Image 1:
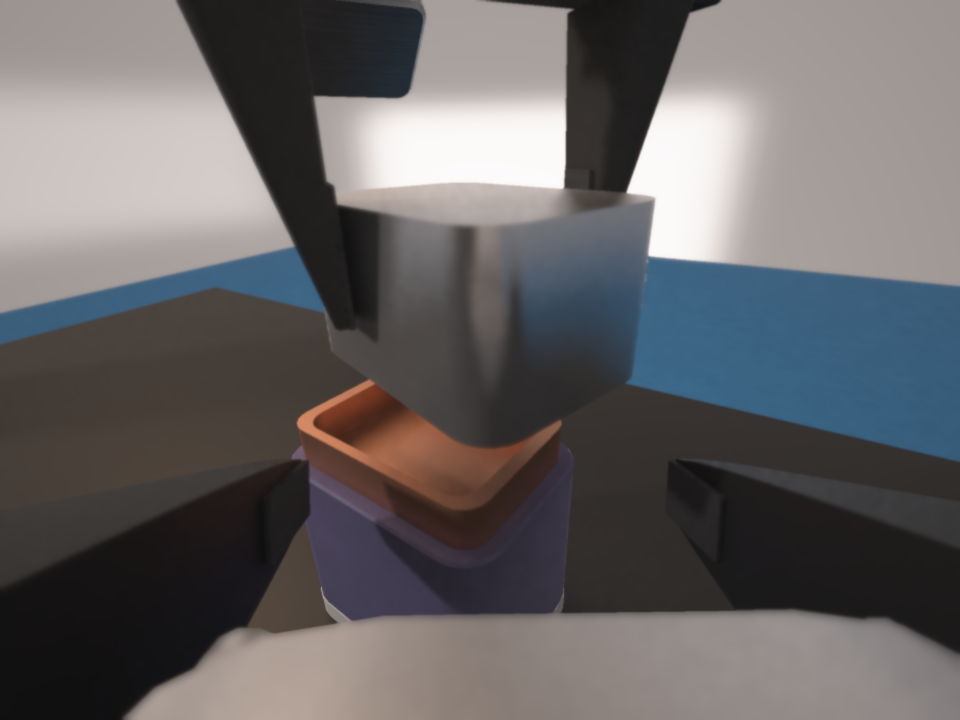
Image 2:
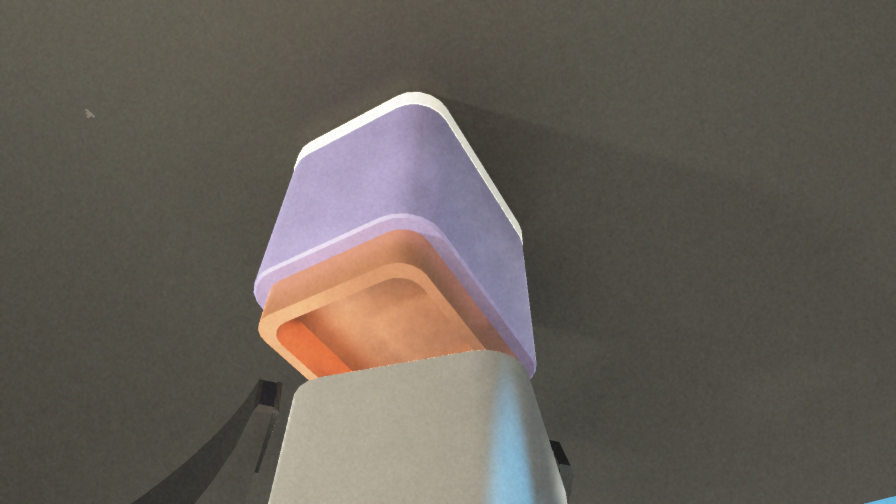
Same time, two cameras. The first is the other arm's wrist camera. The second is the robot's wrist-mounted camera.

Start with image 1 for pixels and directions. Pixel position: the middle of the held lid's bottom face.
(471, 356)
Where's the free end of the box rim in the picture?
(427, 419)
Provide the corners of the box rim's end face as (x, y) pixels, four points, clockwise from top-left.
(286, 422), (403, 361), (570, 417), (470, 519)
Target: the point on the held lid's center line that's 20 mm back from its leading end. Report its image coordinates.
(468, 267)
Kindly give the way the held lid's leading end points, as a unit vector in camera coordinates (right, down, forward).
[0.02, 0.90, 0.43]
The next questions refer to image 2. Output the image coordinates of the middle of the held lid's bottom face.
(441, 453)
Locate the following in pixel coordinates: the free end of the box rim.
(399, 370)
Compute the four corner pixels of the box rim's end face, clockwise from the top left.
(246, 324), (410, 254), (534, 409), (391, 453)
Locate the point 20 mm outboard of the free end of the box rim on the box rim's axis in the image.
(392, 451)
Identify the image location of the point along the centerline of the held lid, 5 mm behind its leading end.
(441, 476)
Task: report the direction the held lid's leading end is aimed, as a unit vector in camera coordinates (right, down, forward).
[0.01, -0.65, 0.76]
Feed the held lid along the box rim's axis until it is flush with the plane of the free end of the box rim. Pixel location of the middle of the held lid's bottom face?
(443, 386)
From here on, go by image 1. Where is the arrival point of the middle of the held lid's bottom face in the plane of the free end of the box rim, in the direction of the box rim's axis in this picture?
(473, 421)
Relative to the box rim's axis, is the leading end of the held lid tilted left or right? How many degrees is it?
0°
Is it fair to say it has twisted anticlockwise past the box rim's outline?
No
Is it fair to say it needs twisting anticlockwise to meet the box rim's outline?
Yes
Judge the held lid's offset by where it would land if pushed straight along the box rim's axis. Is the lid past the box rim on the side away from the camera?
No
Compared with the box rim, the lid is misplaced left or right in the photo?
Right
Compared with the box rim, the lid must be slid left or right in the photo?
Left
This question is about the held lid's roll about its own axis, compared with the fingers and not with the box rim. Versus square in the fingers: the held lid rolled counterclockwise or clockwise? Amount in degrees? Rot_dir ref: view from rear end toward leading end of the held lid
17° counterclockwise
